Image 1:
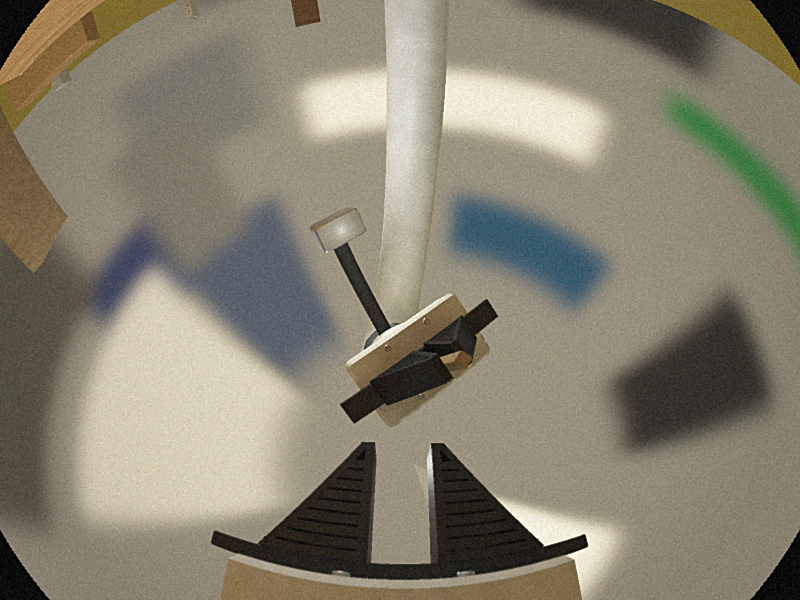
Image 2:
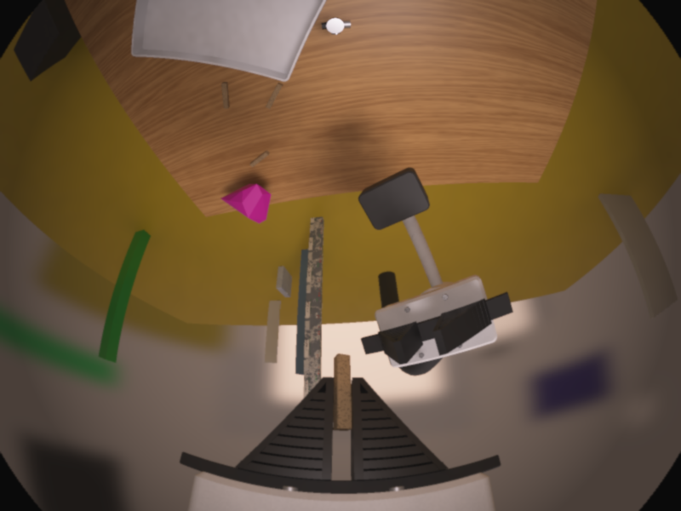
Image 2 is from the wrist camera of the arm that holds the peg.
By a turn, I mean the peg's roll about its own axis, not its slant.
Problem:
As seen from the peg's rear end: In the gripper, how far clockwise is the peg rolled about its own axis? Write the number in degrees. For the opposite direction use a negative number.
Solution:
19
